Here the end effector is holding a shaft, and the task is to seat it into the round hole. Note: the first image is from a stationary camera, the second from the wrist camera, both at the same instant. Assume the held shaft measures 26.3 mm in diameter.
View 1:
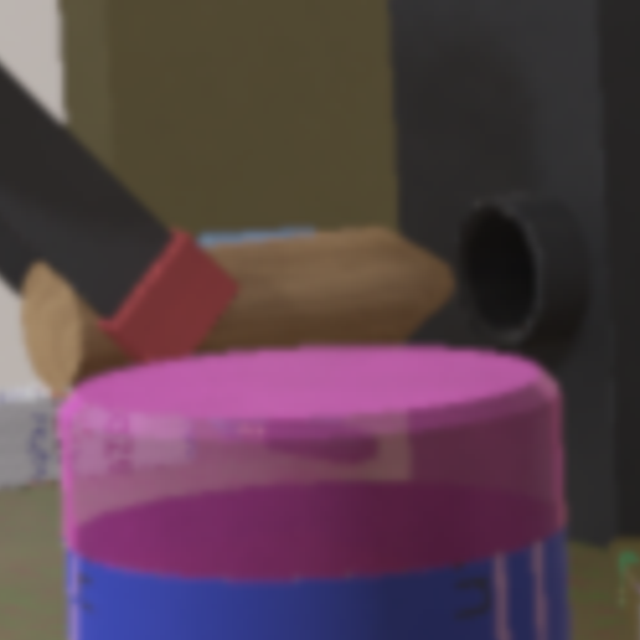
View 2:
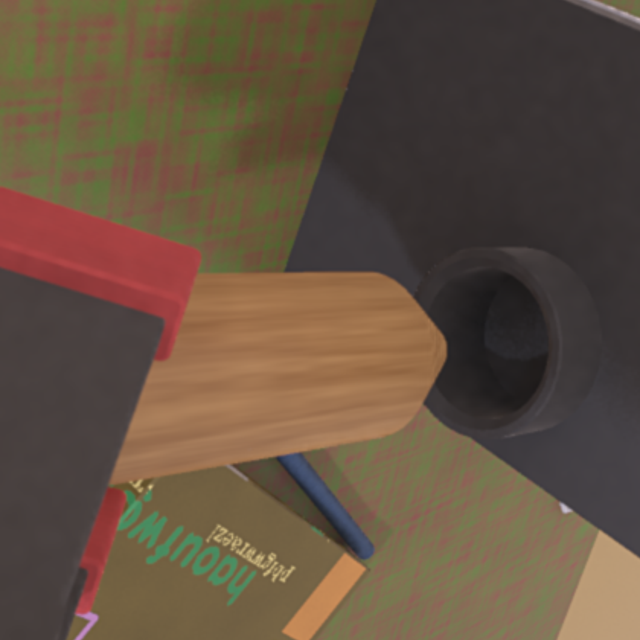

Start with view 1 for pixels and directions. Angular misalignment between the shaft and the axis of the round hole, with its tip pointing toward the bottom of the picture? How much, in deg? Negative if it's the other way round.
0.0
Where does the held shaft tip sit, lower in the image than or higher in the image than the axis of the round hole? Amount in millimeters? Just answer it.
0.1 mm lower
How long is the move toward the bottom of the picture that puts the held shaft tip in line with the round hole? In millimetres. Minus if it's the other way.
-0.1
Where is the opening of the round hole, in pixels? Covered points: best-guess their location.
[495, 273]
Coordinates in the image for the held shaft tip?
[442, 280]
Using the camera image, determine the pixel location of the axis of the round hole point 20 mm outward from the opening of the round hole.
[420, 282]
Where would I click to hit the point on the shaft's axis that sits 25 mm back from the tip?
[346, 292]
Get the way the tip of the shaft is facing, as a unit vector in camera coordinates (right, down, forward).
[0.87, -0.06, 0.49]
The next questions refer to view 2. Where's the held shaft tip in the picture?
[427, 349]
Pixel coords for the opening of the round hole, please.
[477, 343]
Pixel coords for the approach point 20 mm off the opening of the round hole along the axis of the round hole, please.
[406, 350]
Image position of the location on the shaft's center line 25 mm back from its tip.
[326, 358]
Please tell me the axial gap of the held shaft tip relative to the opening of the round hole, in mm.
14.2
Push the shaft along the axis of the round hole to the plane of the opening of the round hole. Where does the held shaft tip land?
[476, 344]
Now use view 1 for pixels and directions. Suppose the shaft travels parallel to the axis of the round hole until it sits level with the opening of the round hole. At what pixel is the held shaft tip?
[496, 274]
